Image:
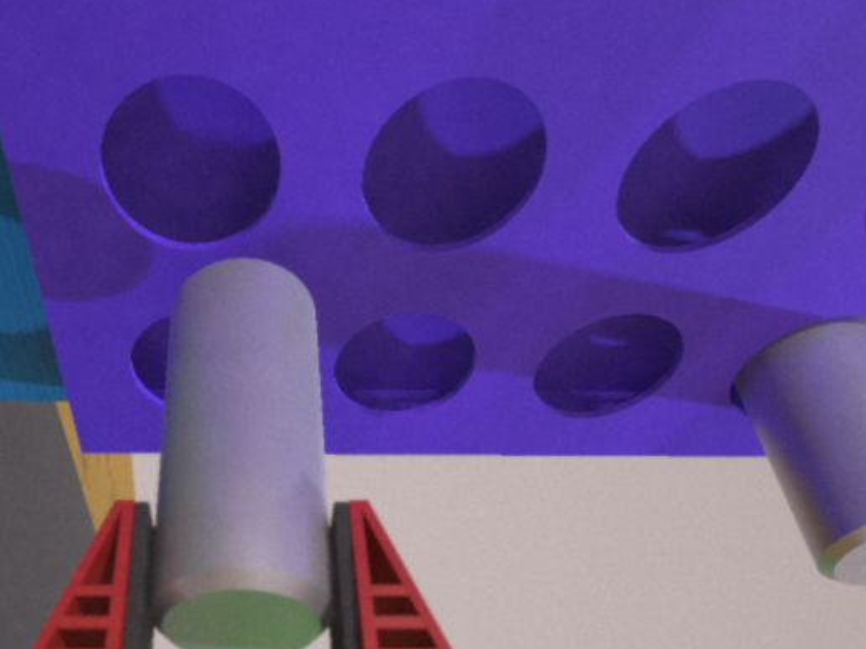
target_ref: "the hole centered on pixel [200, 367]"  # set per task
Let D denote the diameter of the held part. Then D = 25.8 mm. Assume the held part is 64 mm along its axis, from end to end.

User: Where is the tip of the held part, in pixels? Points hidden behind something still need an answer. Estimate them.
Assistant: (243, 313)
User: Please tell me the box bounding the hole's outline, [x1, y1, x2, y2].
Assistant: [130, 311, 270, 416]
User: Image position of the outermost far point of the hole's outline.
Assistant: (200, 416)
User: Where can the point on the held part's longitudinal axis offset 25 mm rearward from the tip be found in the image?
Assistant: (242, 417)
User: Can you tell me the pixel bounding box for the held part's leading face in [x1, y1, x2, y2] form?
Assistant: [182, 261, 303, 358]
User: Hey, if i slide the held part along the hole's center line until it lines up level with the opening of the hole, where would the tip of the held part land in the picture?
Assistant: (243, 272)
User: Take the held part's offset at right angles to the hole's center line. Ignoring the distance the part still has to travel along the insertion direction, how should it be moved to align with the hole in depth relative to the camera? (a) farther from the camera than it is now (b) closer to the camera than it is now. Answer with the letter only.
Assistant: a
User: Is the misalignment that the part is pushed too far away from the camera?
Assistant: No
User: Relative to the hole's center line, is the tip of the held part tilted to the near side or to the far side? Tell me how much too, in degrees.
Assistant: 0 degrees
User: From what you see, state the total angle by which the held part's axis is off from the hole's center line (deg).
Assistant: 0 degrees
